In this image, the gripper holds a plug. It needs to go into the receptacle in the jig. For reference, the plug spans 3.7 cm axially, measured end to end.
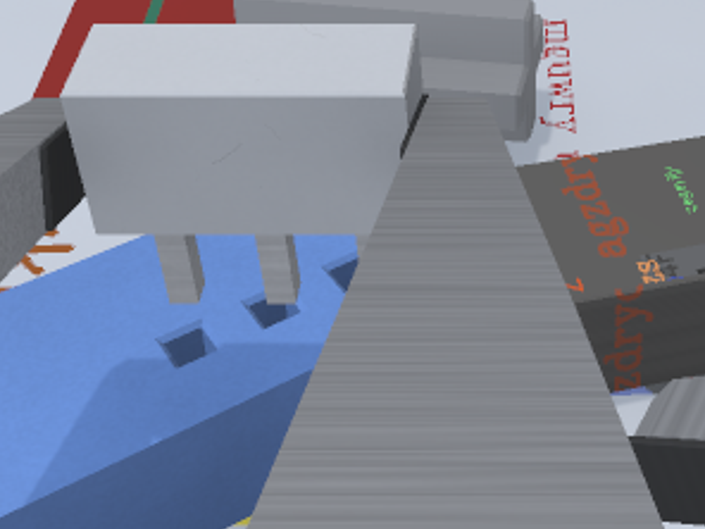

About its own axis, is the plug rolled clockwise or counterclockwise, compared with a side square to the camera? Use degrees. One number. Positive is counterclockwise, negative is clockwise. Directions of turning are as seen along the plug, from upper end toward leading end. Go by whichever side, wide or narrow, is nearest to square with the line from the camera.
-17

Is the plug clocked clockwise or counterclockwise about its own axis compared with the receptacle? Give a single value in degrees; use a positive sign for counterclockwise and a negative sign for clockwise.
-37

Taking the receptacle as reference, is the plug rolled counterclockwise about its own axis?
no

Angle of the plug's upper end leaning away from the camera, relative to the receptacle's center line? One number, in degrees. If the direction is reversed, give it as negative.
-4

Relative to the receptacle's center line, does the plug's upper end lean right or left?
left

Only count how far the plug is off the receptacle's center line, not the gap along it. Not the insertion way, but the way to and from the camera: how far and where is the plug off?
11.0 mm too close to the camera
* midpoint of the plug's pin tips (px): (284, 292)
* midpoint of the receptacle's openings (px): (274, 305)
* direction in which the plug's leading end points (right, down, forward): [0.00, 0.82, 0.57]
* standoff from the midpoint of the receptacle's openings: 11.6 mm
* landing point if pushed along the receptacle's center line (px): (292, 361)
